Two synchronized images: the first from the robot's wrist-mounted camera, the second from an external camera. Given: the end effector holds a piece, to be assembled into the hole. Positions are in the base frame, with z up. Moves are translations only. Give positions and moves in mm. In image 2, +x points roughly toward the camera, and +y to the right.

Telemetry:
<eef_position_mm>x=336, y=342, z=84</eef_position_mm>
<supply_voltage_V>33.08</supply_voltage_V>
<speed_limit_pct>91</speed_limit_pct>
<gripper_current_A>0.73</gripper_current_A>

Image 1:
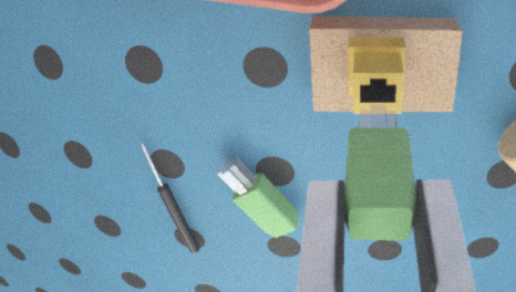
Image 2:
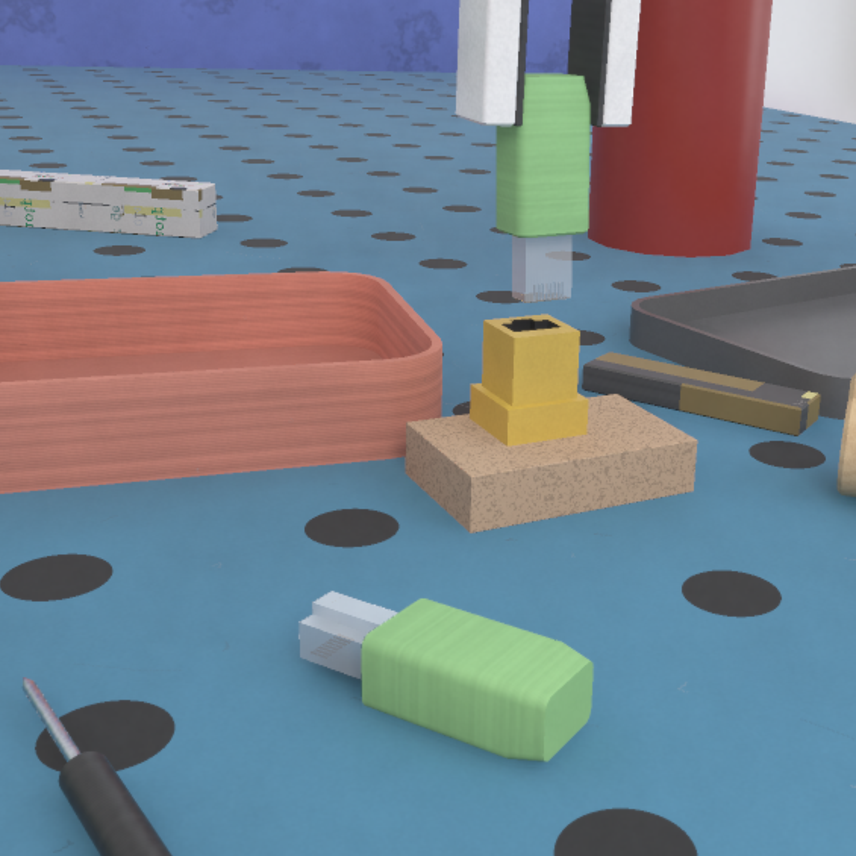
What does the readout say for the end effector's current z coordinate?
84 mm
